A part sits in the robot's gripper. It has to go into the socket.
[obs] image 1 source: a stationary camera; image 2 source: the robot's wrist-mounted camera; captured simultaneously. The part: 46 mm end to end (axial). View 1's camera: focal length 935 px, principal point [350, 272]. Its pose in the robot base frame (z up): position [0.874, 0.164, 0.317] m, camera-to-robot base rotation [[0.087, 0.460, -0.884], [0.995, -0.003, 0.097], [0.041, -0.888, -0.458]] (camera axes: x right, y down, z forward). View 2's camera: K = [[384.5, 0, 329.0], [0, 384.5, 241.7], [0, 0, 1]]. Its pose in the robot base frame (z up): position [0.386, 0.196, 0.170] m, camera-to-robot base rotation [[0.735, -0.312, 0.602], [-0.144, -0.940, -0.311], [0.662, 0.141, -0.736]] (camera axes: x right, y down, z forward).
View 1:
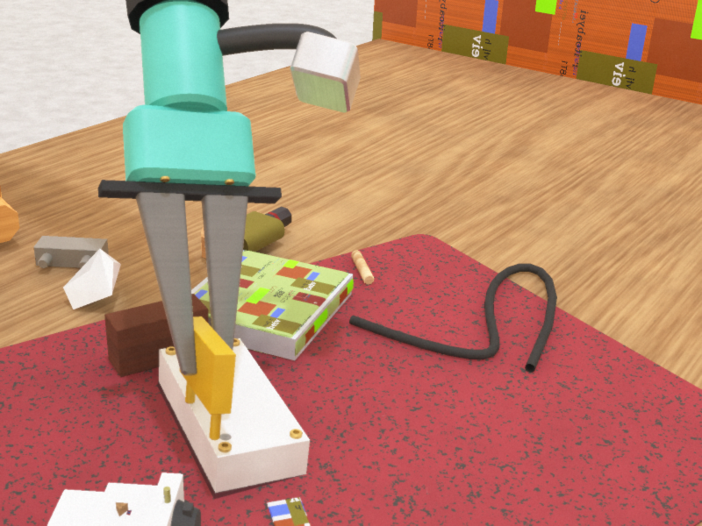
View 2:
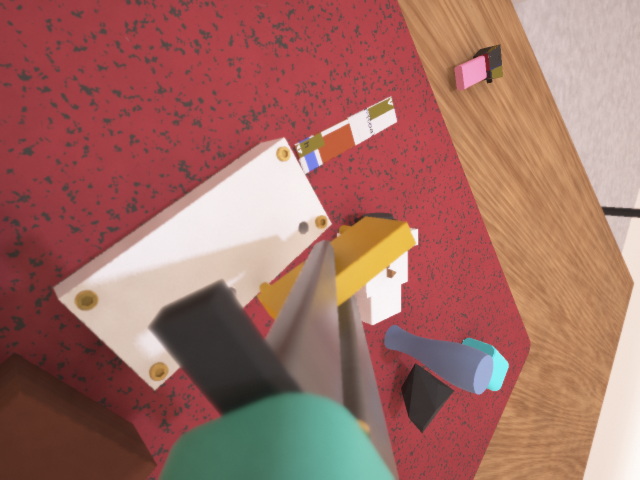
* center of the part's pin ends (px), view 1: [201, 419]
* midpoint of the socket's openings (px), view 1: [211, 410]
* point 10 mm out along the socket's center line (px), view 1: [211, 394]
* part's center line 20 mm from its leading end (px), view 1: [204, 382]
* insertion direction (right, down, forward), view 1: [-0.11, 0.90, 0.43]
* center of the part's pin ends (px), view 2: [305, 257]
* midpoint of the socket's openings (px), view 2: [269, 259]
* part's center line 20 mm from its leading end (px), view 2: [324, 265]
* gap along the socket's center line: 5 mm
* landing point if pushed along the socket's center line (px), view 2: [299, 256]
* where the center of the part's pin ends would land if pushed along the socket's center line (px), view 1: [201, 428]
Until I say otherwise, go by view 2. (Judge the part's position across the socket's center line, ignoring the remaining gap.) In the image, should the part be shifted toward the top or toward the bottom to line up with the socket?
Toward the bottom
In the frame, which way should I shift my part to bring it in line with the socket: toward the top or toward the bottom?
bottom
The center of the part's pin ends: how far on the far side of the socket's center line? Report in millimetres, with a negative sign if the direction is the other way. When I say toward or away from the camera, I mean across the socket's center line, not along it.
+16
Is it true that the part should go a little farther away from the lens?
No
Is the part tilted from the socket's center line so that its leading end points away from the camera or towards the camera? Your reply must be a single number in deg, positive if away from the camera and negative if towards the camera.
+11.2
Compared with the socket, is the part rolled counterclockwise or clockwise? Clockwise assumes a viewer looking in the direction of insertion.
clockwise
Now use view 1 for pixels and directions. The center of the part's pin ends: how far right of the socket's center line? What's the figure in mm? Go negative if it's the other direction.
-5
